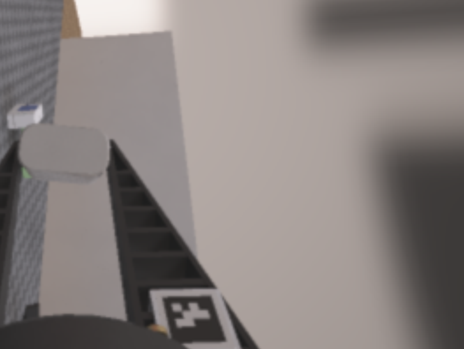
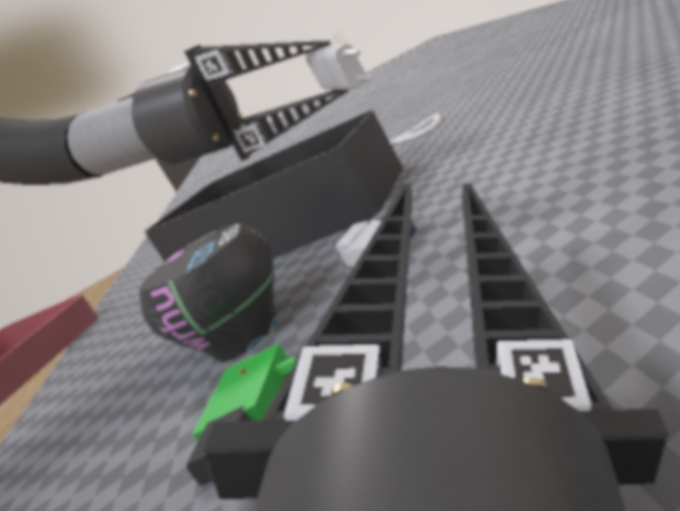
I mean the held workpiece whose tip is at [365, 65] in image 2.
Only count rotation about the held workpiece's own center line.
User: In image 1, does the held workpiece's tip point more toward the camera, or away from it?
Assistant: away
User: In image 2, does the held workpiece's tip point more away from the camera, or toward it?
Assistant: toward
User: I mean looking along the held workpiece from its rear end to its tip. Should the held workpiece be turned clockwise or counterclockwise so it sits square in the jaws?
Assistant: counterclockwise
